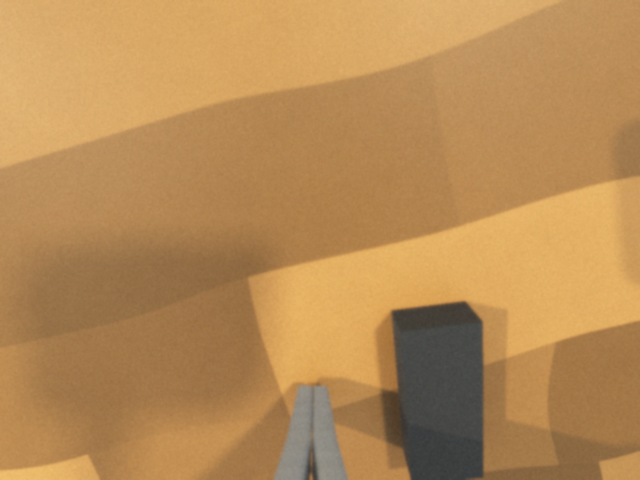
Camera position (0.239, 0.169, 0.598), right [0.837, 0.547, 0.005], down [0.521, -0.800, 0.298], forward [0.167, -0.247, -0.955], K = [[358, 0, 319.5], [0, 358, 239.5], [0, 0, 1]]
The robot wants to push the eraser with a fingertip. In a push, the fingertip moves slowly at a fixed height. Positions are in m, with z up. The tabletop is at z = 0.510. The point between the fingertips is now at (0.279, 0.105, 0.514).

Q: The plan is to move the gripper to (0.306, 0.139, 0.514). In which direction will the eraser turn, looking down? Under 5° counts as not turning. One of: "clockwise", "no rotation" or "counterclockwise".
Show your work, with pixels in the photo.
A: The push goes from (312, 404) to (462, 364).
In the photo, it goes mostly right.
The center of mass is at (438, 395).
The push's line passes above the center of mass.
Pushing right, above the center of mass, turns it clockwise.
Answer: clockwise

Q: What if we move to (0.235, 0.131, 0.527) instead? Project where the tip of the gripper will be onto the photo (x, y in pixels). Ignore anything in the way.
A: (207, 272)

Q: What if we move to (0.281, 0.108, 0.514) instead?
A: (326, 401)
